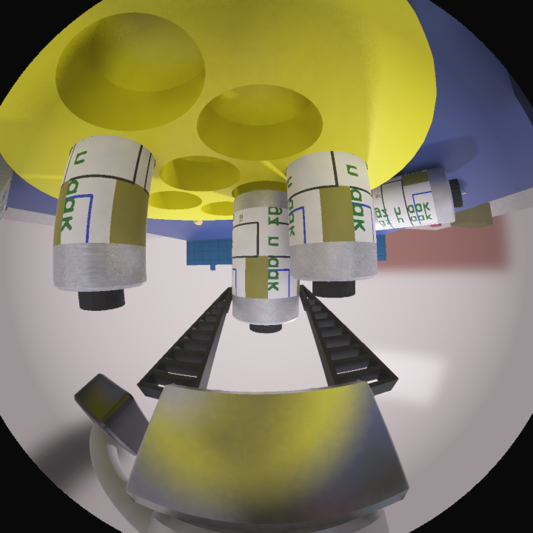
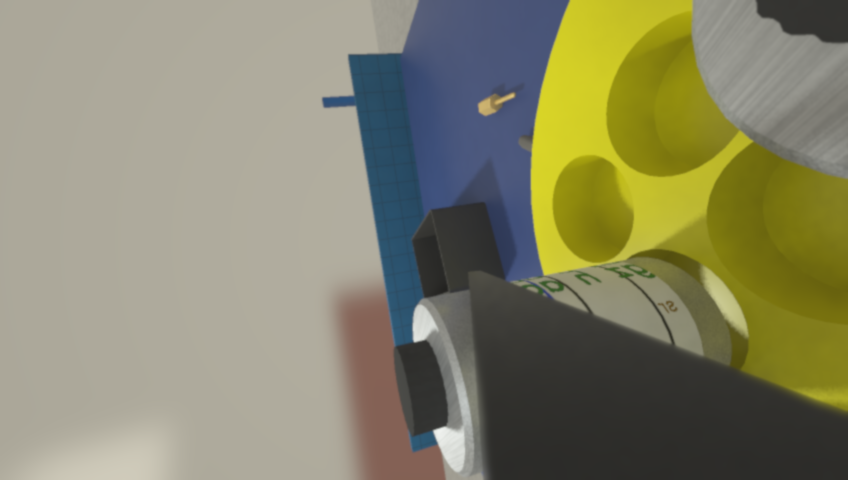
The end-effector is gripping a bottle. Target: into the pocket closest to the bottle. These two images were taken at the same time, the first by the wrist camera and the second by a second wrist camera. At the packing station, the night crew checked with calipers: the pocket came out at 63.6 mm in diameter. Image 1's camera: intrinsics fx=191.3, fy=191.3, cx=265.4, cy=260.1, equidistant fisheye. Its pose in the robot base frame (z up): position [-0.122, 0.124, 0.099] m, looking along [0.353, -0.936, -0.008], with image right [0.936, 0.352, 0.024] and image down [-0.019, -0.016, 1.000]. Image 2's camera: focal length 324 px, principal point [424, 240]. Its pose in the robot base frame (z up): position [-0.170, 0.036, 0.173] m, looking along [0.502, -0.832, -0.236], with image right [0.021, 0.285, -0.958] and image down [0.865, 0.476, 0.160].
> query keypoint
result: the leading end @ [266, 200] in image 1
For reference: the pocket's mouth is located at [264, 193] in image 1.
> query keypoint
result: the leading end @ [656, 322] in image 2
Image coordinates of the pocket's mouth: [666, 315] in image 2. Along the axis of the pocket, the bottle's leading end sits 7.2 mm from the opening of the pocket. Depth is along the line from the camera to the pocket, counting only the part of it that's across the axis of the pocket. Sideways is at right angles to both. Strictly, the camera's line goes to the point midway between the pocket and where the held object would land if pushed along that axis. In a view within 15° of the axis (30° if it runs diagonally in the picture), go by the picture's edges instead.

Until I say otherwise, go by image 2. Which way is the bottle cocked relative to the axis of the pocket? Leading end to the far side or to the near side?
Far side
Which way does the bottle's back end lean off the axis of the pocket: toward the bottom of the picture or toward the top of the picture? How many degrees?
1° up
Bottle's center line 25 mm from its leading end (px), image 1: [266, 225]
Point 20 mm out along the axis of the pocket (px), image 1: [264, 213]
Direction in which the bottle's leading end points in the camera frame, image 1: [0.00, -1.00, 0.03]
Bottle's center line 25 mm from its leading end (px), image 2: [613, 333]
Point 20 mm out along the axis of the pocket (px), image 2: [632, 324]
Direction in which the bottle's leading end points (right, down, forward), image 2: [0.96, -0.14, 0.26]
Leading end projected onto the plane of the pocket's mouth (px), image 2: [668, 318]
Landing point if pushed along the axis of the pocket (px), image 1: [266, 193]
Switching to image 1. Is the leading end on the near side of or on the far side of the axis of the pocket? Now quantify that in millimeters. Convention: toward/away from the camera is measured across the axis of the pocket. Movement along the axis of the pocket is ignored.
1 mm to the near side
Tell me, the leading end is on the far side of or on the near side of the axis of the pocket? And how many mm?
1 mm to the near side
